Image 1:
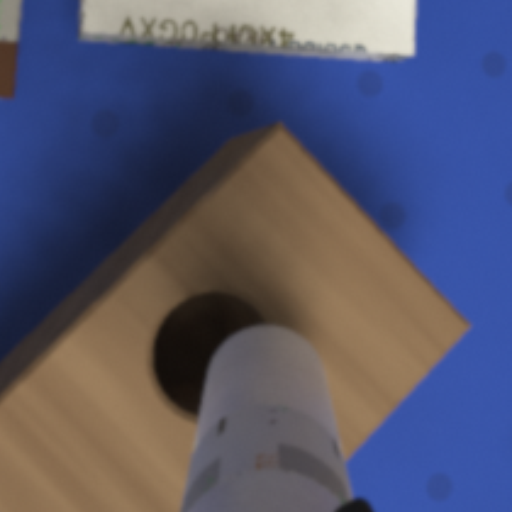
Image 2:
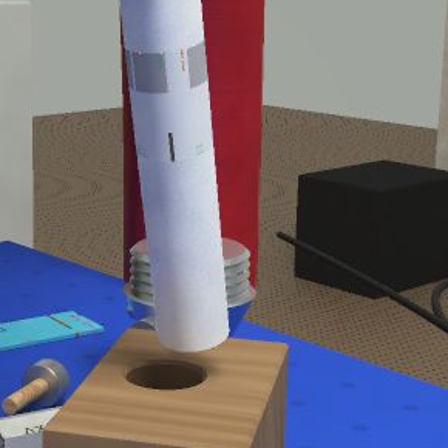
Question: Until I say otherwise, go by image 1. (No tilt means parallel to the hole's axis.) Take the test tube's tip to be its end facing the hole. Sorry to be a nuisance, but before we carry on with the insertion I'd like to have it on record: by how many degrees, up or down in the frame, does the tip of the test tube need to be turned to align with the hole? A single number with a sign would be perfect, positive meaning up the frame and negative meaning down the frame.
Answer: -6°
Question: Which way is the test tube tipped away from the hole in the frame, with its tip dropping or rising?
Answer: rising
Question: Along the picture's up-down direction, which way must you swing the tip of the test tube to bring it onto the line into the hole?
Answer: Downward
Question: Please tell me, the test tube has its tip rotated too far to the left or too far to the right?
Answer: Too far to the right.
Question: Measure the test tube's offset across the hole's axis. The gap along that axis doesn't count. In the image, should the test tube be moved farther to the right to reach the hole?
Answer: No
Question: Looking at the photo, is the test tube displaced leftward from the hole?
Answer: No
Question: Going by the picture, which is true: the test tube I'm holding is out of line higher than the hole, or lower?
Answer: lower
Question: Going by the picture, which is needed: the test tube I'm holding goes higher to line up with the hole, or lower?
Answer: higher
